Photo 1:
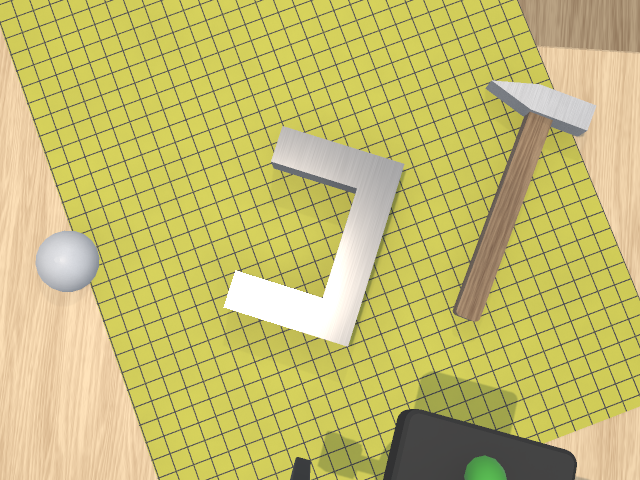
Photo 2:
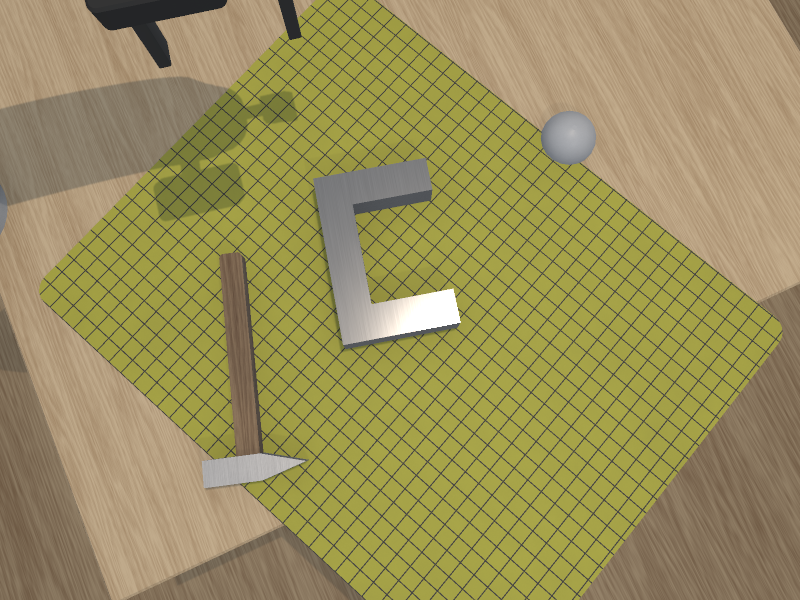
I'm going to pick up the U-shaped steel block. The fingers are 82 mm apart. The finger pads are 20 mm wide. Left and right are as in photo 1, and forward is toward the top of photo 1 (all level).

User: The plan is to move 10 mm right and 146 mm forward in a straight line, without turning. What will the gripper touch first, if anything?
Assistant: Nothing
